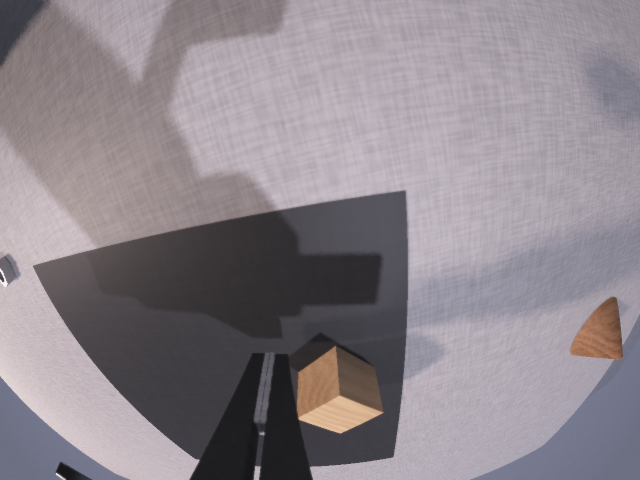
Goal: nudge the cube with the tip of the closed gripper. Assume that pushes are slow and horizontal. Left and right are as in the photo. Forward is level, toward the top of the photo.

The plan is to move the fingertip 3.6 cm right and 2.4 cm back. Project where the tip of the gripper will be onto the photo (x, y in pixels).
(350, 389)

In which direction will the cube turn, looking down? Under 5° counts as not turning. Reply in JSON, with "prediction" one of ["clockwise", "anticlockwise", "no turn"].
{"prediction": "clockwise"}

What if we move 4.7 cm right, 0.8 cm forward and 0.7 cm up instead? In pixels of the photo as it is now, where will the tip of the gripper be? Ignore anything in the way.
(385, 358)

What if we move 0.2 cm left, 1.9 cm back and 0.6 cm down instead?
(273, 374)

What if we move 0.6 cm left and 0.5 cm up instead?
(255, 369)
